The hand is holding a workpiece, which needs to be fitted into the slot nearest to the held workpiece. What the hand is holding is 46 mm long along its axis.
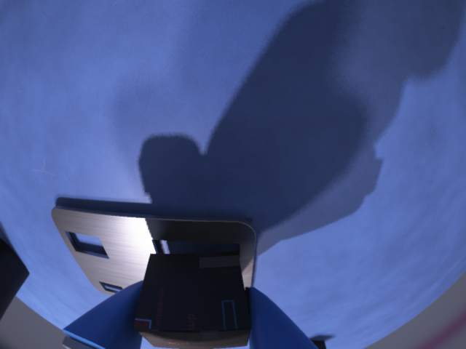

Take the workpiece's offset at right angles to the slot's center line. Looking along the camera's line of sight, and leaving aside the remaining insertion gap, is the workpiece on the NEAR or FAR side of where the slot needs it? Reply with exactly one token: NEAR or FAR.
FAR

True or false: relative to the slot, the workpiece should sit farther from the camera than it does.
False

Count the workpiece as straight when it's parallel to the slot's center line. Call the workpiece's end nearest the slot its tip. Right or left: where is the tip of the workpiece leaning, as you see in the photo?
left

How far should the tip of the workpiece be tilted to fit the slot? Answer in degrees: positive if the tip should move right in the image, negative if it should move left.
+6.5°
